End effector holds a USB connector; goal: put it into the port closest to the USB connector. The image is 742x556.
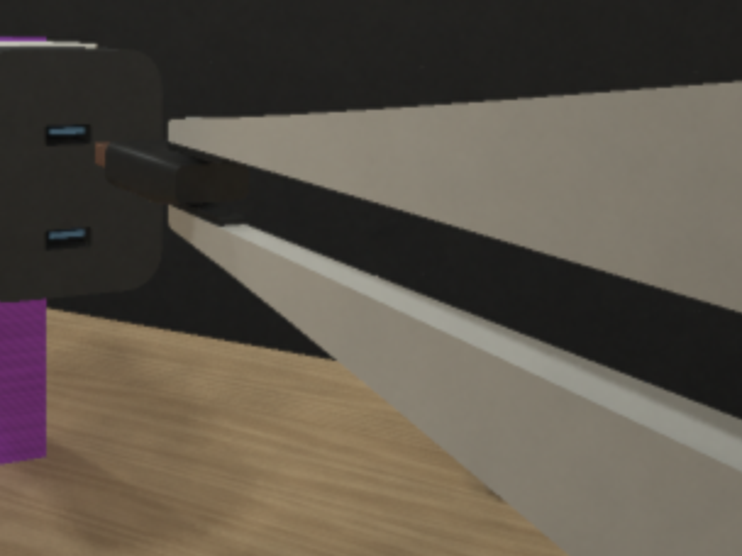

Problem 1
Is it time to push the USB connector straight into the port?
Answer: Yes. It's lined up and straight, so push it straight in.
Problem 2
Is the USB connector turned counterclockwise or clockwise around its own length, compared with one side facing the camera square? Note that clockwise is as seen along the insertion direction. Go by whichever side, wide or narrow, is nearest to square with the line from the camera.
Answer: Counterclockwise
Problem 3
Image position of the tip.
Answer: [119, 152]
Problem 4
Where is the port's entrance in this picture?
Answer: [68, 135]
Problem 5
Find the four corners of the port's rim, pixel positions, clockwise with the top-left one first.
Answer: [45, 125], [91, 124], [91, 144], [45, 146]
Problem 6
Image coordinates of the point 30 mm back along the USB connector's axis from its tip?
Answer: [194, 177]
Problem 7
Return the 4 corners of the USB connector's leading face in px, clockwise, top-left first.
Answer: [94, 142], [144, 140], [144, 161], [94, 163]
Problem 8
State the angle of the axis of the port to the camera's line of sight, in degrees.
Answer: 24 deg
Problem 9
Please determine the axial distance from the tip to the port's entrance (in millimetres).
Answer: 29 mm
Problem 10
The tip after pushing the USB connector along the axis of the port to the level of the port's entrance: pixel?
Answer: [68, 134]
